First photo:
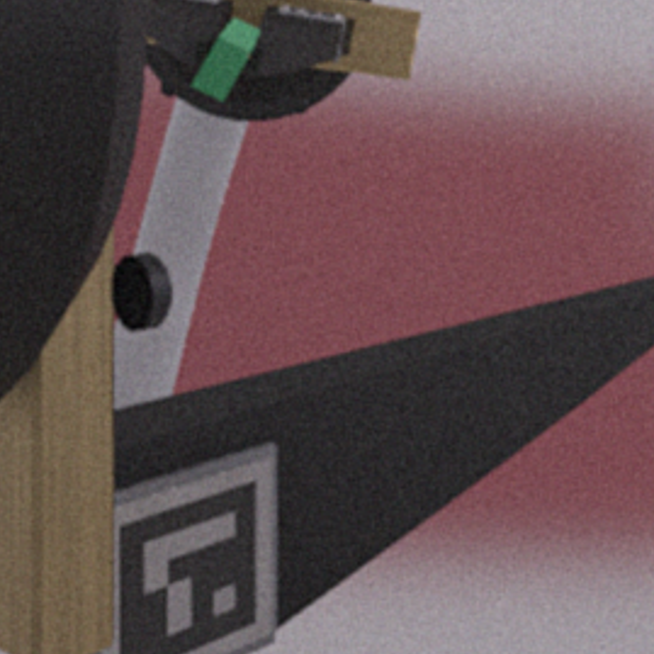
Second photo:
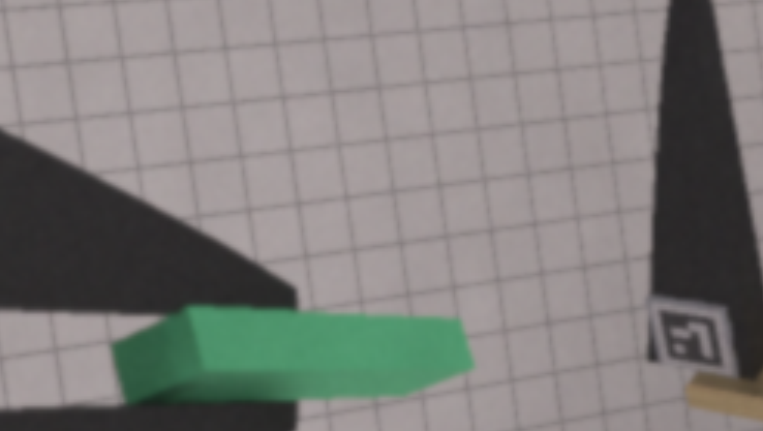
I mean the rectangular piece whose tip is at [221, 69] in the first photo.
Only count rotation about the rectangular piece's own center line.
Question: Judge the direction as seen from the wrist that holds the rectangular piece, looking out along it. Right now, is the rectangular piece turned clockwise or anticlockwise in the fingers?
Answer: Anticlockwise

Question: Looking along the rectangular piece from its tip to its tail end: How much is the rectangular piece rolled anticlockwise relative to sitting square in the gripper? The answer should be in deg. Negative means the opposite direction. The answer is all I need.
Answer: -19

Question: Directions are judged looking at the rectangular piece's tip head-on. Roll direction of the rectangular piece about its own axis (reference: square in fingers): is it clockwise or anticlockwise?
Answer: Clockwise

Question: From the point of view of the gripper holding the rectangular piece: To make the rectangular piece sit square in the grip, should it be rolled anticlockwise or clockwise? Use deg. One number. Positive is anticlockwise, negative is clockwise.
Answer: -19
